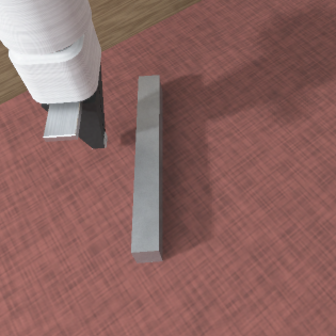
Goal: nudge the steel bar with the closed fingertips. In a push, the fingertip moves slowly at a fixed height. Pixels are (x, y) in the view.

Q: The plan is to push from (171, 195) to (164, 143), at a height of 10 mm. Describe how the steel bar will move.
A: It slides along with almost no turn.
